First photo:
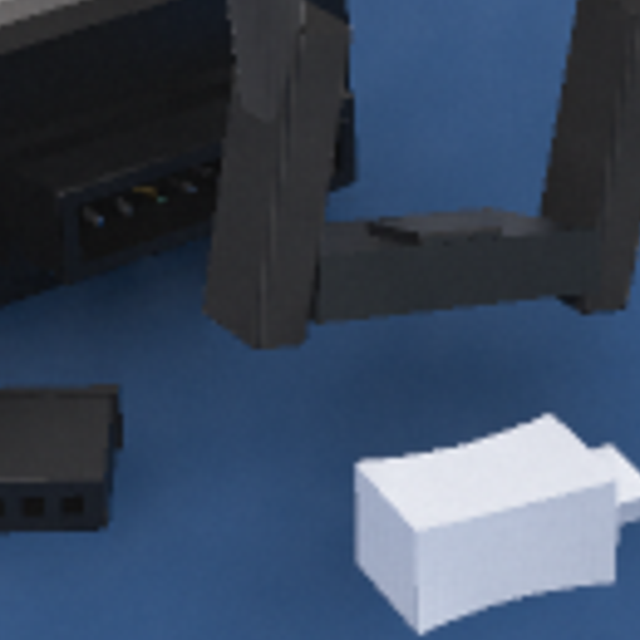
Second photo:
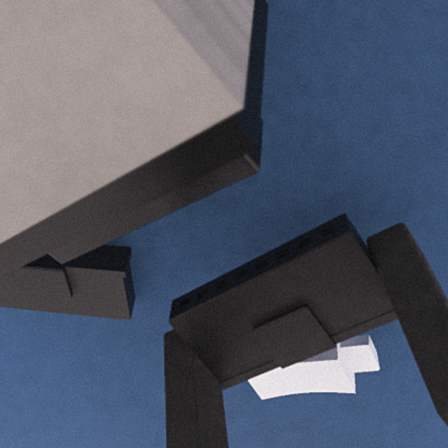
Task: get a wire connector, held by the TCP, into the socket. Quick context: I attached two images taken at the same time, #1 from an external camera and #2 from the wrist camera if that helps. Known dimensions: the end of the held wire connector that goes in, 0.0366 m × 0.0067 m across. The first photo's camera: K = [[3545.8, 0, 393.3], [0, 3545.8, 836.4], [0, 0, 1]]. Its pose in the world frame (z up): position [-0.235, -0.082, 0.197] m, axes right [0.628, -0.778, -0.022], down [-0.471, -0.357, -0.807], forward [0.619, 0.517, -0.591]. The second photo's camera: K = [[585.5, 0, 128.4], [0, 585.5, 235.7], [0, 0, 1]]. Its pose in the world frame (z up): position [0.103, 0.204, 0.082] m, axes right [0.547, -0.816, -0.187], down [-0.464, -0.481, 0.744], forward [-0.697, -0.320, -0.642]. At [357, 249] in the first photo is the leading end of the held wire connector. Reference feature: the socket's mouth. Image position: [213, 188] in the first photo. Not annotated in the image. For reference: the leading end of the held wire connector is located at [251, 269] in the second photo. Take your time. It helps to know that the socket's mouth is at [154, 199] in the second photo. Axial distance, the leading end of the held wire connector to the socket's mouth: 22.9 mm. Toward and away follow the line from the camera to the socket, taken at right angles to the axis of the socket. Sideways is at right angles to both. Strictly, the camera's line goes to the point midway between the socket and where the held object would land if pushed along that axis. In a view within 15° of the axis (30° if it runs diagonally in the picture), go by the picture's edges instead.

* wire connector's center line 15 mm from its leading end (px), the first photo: [438, 268]
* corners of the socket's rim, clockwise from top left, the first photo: [76, 206], [341, 115], [343, 172], [81, 264]
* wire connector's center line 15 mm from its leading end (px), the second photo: [294, 326]
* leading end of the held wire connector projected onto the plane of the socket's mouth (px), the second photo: [171, 190]
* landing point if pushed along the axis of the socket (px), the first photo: [239, 180]
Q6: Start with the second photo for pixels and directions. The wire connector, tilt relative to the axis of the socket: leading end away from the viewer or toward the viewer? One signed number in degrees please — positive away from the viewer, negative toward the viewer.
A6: 10
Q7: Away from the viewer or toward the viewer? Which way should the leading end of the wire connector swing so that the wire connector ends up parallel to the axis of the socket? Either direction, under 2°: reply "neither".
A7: toward
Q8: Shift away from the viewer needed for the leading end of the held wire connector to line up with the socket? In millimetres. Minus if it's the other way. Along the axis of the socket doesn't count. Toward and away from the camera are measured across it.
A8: 2.2
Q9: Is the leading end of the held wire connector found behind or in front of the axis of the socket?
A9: in front
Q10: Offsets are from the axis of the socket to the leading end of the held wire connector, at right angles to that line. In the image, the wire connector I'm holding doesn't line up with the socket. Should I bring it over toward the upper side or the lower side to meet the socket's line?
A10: lower
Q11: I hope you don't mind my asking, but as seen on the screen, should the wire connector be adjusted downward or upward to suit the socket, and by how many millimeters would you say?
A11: Downward, 2.9 mm
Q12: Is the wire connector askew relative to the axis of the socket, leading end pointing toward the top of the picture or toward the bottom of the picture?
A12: up
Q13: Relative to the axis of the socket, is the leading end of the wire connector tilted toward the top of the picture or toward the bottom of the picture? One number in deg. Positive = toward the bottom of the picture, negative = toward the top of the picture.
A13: -8
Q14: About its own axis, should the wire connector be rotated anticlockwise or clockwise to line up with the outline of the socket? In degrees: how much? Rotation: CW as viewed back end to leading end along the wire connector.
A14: anticlockwise, 12°
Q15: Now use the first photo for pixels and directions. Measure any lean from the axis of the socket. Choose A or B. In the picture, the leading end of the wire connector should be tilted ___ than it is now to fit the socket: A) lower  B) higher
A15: B
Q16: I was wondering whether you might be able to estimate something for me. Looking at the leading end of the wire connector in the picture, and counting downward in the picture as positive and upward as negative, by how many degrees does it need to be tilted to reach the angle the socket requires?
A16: -10°
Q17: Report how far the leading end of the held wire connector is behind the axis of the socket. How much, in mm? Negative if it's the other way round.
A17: 2.8
